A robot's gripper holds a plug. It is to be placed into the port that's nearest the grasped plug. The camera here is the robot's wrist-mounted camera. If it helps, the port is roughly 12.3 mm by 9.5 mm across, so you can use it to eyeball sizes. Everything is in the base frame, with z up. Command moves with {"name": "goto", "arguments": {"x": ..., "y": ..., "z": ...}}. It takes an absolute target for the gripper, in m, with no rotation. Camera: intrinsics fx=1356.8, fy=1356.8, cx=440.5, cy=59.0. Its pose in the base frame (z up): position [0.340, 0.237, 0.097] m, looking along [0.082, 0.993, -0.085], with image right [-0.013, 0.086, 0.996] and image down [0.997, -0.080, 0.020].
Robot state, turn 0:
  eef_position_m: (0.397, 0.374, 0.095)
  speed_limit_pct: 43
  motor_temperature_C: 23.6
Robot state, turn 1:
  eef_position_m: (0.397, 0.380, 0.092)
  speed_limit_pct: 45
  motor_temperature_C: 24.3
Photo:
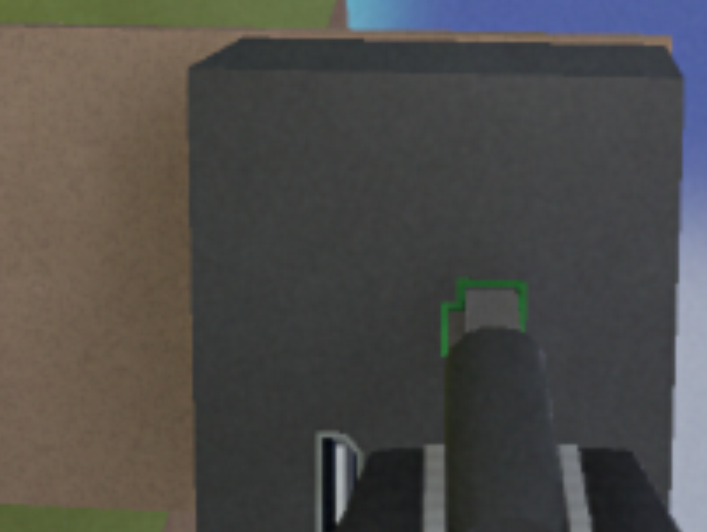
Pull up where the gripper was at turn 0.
(0.397, 0.374, 0.095)
